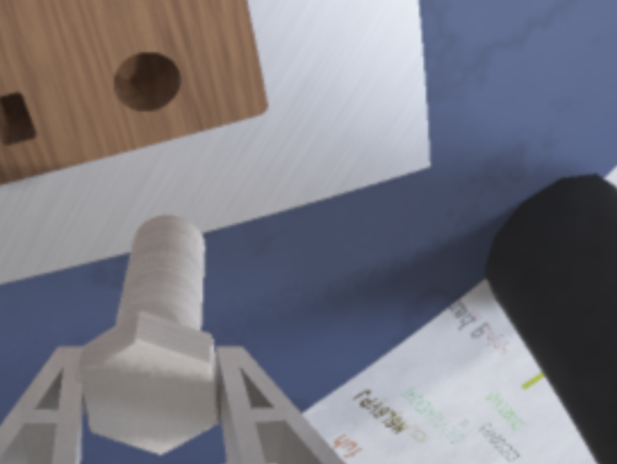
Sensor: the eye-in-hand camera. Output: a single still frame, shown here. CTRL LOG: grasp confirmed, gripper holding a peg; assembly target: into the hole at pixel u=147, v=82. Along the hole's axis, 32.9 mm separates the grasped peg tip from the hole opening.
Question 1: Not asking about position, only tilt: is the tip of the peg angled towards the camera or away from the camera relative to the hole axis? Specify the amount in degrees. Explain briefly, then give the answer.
Tip at (168, 246)
50 mm back along its center line: (151, 379)
If it were straight, that would be at (203, 414)
The difference has a component of 36.8 px towards the camera
At about 3.38 px/mm, that's 36.8 / 3.38 = 10.9 mm
Its back end leans asin(10.9 / 50) = 13° that way, so its tip points away from the camera
So: 13° away

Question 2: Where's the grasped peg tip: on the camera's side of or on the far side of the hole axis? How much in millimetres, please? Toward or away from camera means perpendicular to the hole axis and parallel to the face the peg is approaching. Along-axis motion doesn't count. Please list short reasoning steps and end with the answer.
Tip at (168, 246), hole at (147, 82)
Gap along the axis ≈ 32.9 mm
Pushed straight in, it lands at (151, 168)
Its miss has a component of 84.6 px away from the camera
Scale that way ≈ 3.3 px/mm
Offset = 84.6 / 3.3 = 25.6 mm
So: 25.6 mm to the far side

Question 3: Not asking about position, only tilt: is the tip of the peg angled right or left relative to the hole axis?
right

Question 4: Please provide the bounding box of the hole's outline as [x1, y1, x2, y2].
[113, 51, 180, 111]

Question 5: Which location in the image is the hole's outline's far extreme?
(153, 110)

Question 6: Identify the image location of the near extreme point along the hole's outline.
(140, 52)

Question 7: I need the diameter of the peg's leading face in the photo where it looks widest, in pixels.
71

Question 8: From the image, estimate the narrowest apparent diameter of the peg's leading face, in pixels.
62

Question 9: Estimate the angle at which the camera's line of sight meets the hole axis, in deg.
29
